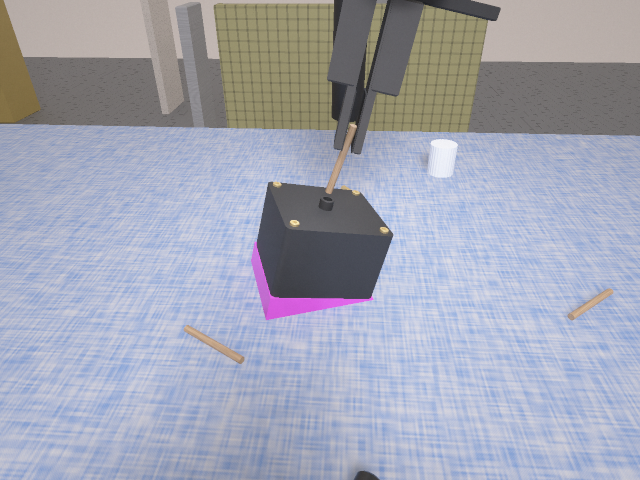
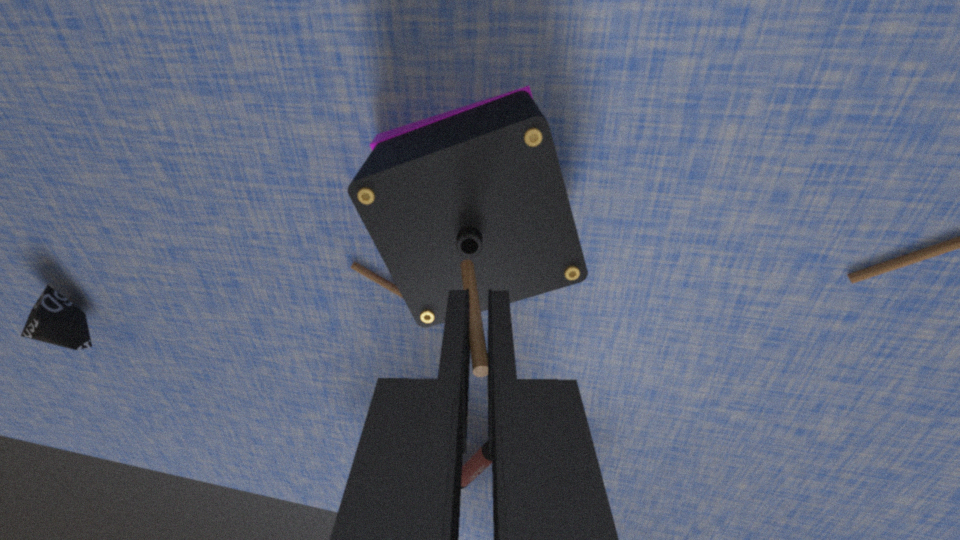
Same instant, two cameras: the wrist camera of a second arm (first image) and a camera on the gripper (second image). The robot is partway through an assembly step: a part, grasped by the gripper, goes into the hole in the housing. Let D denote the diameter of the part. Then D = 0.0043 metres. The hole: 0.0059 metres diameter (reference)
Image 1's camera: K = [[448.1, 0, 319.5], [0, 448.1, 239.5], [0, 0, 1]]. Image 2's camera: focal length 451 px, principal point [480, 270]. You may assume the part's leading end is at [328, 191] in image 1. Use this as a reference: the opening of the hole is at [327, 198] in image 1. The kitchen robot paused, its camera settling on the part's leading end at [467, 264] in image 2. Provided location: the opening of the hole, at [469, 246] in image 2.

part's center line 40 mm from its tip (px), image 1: [351, 131]
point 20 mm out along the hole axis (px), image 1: [335, 168]
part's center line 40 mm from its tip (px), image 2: [479, 360]
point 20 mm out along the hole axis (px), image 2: [469, 278]
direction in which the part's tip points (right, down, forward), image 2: [-0.10, -0.61, 0.78]
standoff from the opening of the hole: 6 mm
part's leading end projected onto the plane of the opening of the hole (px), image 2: [467, 255]
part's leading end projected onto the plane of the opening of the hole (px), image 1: [326, 200]
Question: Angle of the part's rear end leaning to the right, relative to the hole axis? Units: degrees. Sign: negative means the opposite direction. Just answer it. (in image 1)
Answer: 5
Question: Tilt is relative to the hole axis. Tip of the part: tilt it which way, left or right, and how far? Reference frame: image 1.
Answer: 5° to the right
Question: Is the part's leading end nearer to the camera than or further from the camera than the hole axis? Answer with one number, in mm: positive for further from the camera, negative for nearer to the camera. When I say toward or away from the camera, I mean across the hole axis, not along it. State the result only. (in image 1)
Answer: -4
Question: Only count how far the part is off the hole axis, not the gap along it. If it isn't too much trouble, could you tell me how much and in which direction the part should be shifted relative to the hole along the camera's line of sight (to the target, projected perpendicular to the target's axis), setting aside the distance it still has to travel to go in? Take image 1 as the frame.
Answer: 4 mm away from the camera
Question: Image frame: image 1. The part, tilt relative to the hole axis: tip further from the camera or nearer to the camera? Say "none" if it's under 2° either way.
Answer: further
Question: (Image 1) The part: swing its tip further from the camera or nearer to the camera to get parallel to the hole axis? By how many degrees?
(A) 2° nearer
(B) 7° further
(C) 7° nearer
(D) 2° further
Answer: C
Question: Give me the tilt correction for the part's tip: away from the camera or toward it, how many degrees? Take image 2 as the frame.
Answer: Away from the camera, 7°
